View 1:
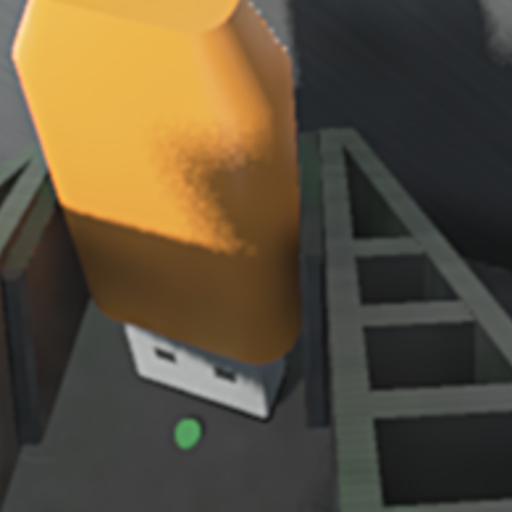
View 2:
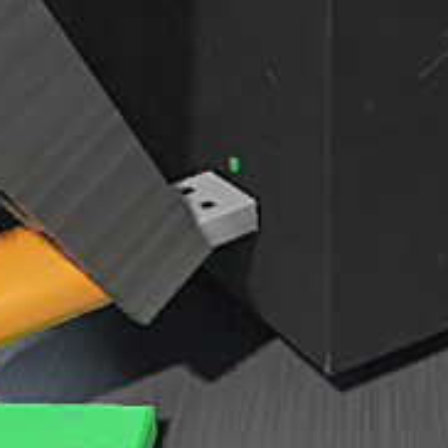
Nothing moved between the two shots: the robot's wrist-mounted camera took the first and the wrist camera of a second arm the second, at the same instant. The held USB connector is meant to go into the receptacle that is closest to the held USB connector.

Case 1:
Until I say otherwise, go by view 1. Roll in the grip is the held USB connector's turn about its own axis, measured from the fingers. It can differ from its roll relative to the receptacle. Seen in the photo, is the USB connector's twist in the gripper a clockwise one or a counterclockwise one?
It's a clockwise twist.

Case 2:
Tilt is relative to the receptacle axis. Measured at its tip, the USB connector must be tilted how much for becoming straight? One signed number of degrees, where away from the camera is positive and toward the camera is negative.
+4°

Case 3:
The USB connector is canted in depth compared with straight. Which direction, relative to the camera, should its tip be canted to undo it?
Away from the camera
